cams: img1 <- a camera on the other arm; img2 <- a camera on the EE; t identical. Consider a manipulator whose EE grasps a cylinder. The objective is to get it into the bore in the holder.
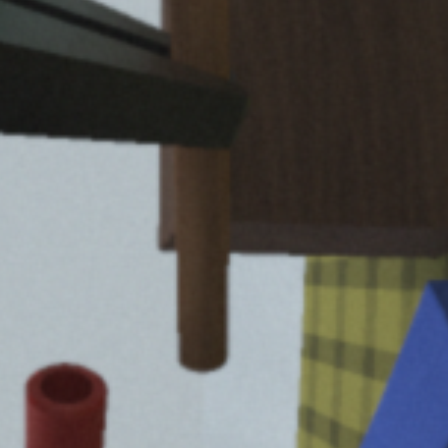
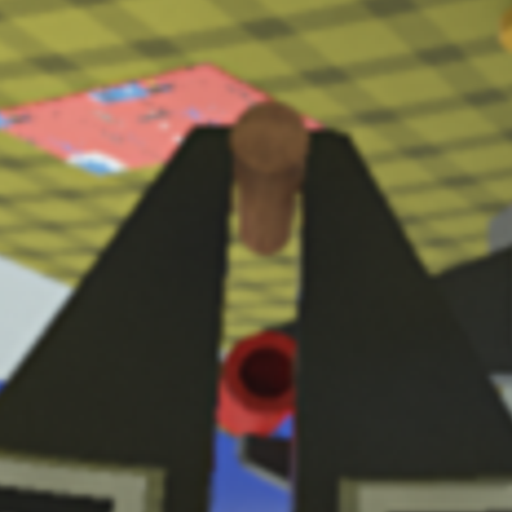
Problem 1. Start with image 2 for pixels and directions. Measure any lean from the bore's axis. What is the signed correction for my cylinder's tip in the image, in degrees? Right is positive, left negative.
-4°
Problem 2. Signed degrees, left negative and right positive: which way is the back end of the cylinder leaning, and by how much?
-4°
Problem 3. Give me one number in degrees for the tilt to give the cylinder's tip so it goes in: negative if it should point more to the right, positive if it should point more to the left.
+4°
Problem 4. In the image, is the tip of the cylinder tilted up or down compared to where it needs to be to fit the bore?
up
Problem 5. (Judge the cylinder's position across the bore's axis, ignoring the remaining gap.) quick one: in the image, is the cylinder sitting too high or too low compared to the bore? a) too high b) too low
a
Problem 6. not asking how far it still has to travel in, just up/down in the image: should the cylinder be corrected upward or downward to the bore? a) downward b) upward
a
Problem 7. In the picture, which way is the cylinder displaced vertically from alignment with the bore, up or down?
Up
